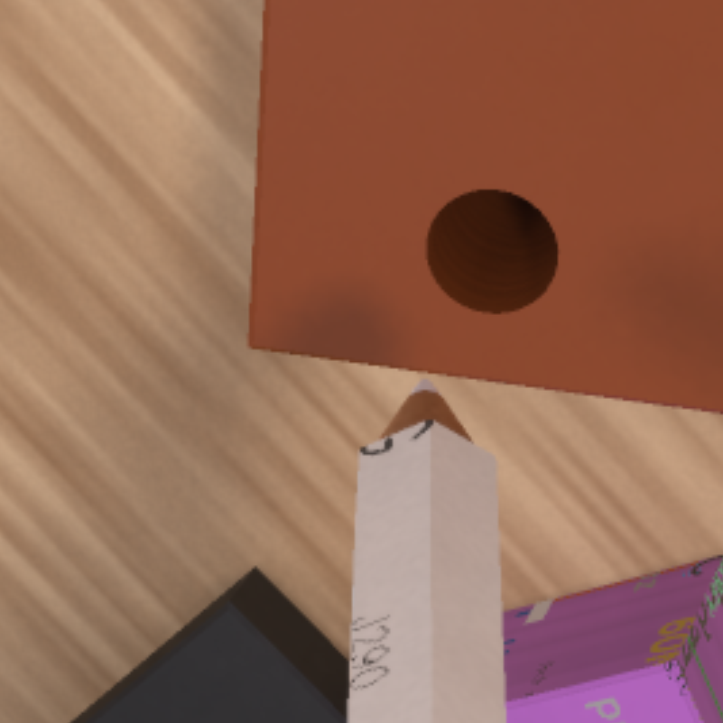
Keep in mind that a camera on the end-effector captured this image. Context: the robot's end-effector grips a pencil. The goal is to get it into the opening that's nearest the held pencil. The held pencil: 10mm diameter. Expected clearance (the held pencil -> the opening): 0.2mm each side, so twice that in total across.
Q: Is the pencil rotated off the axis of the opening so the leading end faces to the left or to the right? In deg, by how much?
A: left, 10°

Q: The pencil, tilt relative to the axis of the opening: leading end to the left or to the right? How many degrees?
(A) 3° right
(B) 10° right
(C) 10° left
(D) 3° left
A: C

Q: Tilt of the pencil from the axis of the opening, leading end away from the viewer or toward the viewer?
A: toward

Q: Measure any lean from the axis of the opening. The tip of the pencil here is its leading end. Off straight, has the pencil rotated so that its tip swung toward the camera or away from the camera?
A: Toward the camera

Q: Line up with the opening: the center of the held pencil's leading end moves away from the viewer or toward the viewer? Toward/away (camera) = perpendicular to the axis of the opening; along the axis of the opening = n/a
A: away
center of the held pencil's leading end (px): [425, 385]
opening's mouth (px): [492, 252]
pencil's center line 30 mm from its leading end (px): [425, 648]
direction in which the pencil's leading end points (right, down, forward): [0.00, -0.58, 0.81]
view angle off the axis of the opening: 24°
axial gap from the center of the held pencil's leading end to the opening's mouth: 32.6 mm
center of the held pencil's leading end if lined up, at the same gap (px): [426, 440]
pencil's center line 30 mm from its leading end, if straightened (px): [344, 608]
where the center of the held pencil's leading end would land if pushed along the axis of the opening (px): [491, 202]
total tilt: 10°
